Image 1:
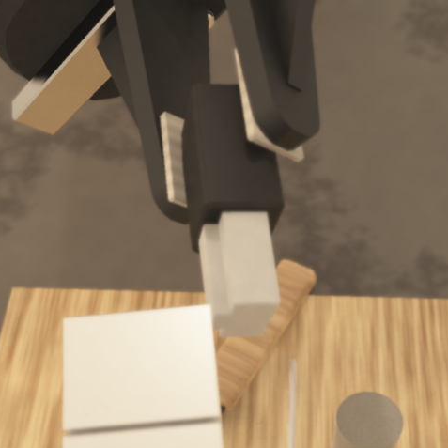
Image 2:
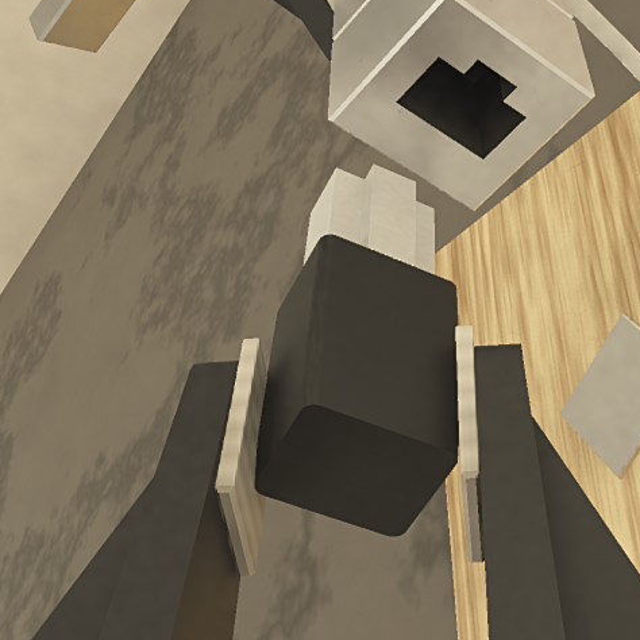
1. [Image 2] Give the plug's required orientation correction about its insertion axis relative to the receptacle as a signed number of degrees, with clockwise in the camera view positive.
12°
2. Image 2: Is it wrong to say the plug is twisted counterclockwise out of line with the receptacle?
No
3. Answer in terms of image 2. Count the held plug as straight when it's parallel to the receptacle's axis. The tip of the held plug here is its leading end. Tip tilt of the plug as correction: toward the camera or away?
As correction, the tip should be tilted 3° toward the camera.
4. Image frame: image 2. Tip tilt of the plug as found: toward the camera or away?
As found, the tip is tilted 3° away from the camera.
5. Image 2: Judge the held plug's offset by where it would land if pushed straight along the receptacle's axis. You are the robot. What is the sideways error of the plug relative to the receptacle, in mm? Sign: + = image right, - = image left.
-9.9 mm
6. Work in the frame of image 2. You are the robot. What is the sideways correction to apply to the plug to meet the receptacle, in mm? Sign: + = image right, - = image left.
+9.9 mm
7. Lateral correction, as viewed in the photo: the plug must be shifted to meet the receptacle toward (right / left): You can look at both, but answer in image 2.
Right
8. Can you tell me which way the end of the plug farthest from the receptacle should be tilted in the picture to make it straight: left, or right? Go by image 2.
Right
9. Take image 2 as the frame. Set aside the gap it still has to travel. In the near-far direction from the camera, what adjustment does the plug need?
Move it nearer the camera.
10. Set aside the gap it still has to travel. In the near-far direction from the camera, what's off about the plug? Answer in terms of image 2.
It's too far from the camera.
